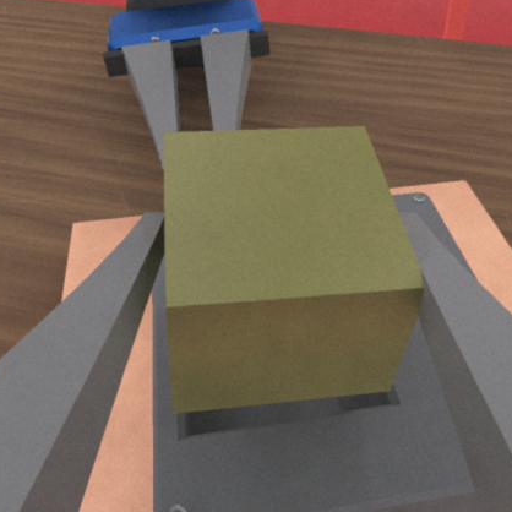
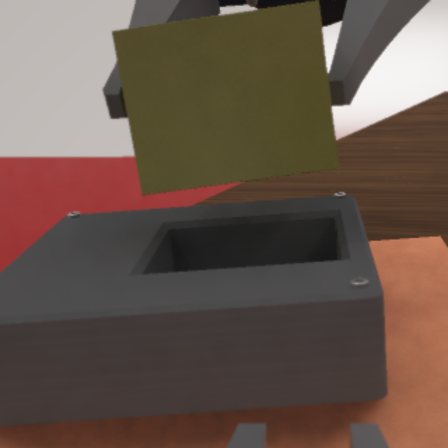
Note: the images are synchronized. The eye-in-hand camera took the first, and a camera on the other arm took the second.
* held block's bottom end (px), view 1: (269, 309)
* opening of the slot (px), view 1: (274, 332)
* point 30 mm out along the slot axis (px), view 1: (273, 258)
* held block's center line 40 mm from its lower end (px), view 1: (281, 206)
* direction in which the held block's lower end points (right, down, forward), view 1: [-0.08, 0.76, 0.64]
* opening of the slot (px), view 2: (246, 238)
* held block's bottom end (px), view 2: (249, 174)
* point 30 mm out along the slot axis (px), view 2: (235, 135)
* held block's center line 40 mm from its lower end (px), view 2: (227, 31)
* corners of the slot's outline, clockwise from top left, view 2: (168, 223), (334, 211), (342, 257), (137, 272)
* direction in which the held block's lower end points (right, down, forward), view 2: [0.13, 0.96, 0.26]
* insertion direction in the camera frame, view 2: [0.07, 0.93, 0.37]
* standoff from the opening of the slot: 17.6 mm
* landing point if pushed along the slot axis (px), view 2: (254, 232)
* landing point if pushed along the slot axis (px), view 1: (269, 351)

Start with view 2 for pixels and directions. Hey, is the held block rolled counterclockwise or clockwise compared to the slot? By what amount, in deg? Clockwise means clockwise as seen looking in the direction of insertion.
clockwise, 1°

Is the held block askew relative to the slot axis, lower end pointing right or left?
right

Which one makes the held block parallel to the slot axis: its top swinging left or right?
right

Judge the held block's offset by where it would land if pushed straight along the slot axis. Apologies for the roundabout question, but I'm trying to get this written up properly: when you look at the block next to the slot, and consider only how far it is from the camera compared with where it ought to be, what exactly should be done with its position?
Move it closer to the camera

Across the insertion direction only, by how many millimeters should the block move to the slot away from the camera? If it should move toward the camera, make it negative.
-6.3 mm

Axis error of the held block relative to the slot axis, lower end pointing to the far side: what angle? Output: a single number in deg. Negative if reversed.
-7

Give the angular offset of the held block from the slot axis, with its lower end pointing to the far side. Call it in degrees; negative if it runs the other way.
-7

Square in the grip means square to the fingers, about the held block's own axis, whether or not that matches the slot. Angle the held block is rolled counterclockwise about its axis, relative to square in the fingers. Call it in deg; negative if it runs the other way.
9

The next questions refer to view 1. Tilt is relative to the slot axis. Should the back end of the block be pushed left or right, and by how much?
Left, 4°

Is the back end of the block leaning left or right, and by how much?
Right, 4°
